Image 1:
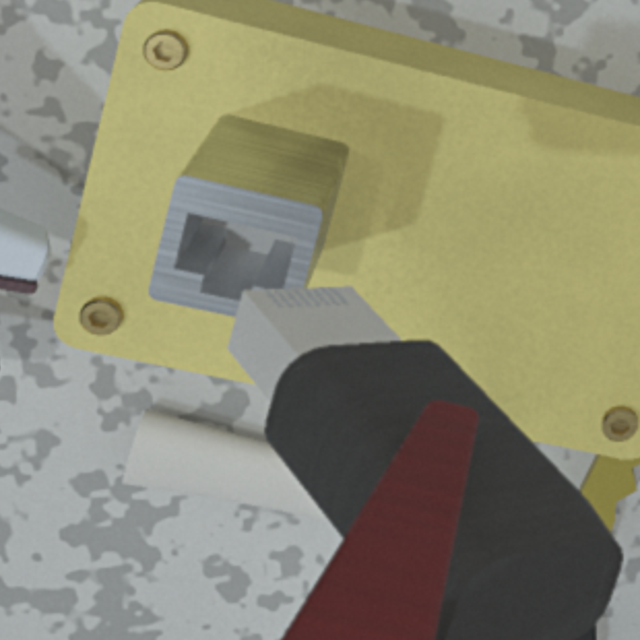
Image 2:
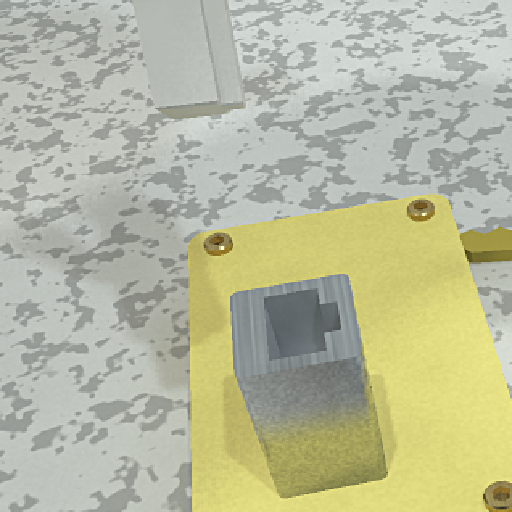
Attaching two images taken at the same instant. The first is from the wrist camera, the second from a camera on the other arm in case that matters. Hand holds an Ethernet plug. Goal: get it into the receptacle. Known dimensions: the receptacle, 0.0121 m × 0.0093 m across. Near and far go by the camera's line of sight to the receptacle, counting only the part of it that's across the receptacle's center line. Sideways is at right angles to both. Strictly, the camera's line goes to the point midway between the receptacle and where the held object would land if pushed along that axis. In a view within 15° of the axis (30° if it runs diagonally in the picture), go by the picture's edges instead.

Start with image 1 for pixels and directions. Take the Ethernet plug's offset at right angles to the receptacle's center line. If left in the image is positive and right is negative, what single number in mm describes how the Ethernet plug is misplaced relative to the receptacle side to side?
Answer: -7.8 mm

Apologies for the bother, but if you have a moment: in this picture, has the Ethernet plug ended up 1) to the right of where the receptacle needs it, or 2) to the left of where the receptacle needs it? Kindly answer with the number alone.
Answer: 1

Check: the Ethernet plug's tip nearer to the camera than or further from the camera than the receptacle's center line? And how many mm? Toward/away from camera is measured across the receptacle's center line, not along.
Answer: nearer, 6.5 mm

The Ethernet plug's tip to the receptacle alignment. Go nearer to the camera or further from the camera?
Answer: further

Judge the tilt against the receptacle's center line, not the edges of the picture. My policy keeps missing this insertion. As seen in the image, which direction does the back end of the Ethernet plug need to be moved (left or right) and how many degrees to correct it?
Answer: Left, 34 degrees

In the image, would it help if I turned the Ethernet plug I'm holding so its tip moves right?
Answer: Yes

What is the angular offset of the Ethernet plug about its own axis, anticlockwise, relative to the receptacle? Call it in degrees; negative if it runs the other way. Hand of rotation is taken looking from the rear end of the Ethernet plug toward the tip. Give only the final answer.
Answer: 0

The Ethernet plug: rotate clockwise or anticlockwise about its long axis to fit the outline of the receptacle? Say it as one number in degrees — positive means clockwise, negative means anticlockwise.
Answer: 0

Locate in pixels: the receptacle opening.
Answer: [235, 252]

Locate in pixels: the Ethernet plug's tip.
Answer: [289, 315]

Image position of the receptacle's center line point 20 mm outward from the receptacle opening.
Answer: [198, 324]

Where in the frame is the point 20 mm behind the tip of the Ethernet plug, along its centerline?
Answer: [380, 419]

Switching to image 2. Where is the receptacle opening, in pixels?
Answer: [294, 323]

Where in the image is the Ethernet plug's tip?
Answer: [194, 112]

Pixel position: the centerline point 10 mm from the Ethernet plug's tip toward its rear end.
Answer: [175, 13]

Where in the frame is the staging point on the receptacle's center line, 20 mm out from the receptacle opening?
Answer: [256, 184]

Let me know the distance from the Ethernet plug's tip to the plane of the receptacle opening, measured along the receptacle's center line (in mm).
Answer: 24.6 mm

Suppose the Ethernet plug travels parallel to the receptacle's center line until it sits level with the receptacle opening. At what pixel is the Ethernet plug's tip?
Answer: [249, 286]

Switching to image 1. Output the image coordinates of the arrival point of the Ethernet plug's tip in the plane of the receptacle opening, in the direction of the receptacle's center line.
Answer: [324, 229]
